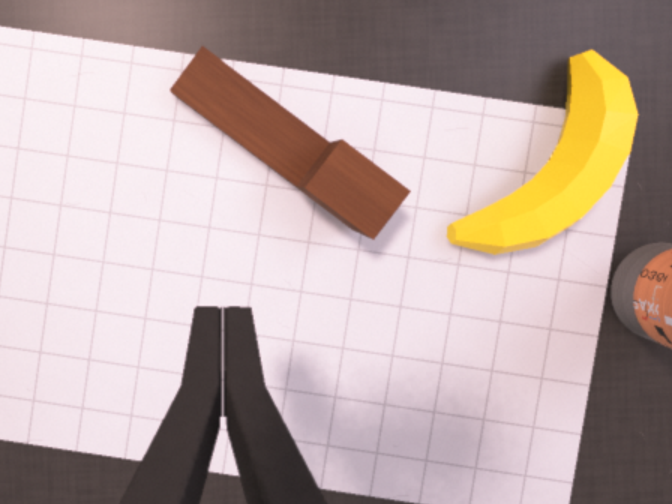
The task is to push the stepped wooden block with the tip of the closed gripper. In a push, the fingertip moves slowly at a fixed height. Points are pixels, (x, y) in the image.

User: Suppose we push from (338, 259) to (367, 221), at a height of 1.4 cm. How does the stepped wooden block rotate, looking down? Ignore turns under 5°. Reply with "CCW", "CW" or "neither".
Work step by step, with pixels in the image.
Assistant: In the image, it goes mostly up.
The center of mass is at (308, 159).
The push's line passes right of the center of mass.
Pushing up, right of the center of mass, turns it counterclockwise.
Answer: CCW
